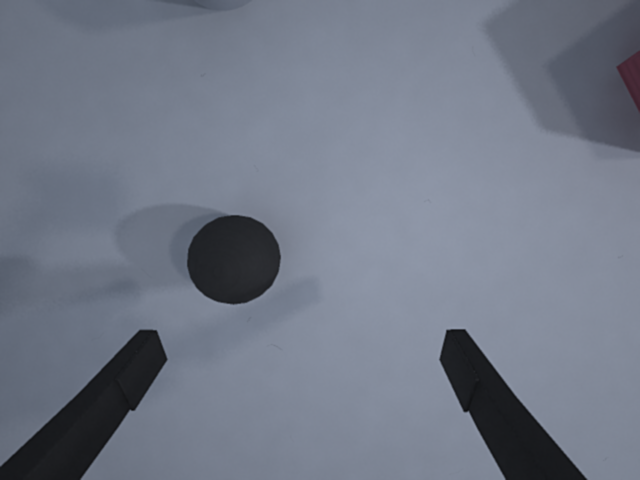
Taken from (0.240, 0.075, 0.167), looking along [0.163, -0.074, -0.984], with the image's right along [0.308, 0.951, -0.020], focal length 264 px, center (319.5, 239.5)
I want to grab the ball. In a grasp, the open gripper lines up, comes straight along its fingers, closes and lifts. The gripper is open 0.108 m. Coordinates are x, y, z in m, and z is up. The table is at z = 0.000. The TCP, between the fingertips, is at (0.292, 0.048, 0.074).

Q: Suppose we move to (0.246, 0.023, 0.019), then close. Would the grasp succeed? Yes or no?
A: Yes
